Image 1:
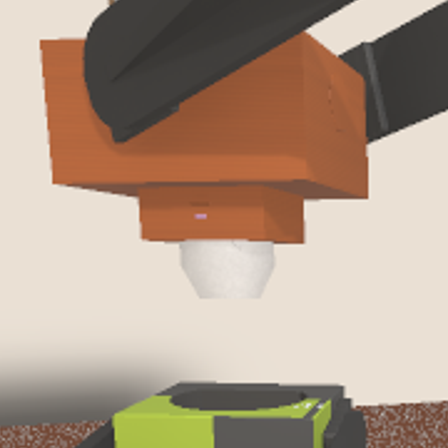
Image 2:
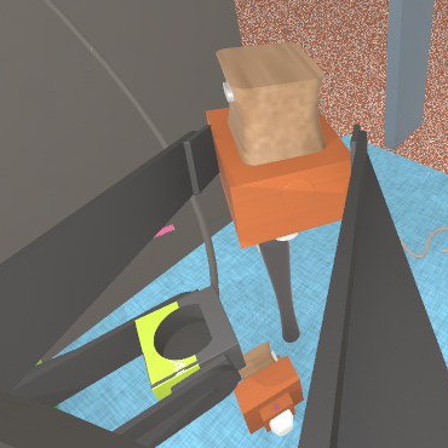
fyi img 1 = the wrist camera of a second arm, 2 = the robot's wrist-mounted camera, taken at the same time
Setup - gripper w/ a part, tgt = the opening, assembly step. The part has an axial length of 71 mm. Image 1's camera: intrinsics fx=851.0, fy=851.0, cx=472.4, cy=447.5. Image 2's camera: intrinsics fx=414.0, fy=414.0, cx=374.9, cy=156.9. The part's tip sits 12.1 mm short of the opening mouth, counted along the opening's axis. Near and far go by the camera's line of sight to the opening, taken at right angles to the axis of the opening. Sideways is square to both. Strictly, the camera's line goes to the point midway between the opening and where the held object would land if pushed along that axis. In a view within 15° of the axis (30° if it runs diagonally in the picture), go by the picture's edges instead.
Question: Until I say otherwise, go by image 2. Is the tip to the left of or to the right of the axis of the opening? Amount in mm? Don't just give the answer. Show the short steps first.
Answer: Tip at (284, 229), opening at (186, 330)
Gap along the axis ≈ 12.1 mm
Pushed straight in, it lands at (287, 249)
Its miss has a component of 118.2 px to the right
Scale that way ≈ 2.79 px/mm
Offset = 118.2 / 2.79 = 42.4 mm
Answer: right, 42.4 mm
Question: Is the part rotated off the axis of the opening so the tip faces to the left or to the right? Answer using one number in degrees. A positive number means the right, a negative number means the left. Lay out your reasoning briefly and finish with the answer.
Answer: Tip at (284, 229)
50 mm back along its center line: (274, 122)
If it were straight, that would be at (268, 125)
The difference has a component of 6.5 px to the right
At about 3.02 px/mm, that's 6.5 / 3.02 = 2.2 mm
Its rear end leans asin(2.2 / 50) = 3° that way, so its tip points to the left
Answer: -3
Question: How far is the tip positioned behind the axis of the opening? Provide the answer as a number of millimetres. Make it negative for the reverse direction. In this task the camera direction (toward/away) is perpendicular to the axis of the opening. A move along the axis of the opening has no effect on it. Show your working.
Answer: Image 2: tip at (284, 229), opening at (186, 330)
Image 1: tip at (230, 298), opening at (239, 397)
Let g be the gap along the axis, d the offset away from image 2's camera, and s the offset to the right in image 2
s ≈ 42.4 mm
In image 2 it looks 16.1 mm out along the axis: 0.6 g + 0.78 d - 0.17 s = 16.1
In image 1 it looks 20.5 mm out along the axis: 0.98 g + 0.08 d + 0.17 s = 20.5
Solving: g = 11.9 mm, d = 20.8 mm
Answer: +20.8
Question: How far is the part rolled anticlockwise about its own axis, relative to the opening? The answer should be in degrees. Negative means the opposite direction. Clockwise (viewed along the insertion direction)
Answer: -8
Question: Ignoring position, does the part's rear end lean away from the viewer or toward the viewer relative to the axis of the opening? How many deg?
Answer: away, 1°
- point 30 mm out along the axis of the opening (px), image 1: (230, 200)
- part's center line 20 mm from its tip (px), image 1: (224, 197)
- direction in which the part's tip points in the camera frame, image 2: [-0.05, 0.83, 0.56]
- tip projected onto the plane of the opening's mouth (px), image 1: (233, 356)
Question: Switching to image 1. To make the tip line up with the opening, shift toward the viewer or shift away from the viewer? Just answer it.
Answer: toward
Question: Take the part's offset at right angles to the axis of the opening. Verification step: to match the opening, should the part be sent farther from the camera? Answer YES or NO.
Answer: NO
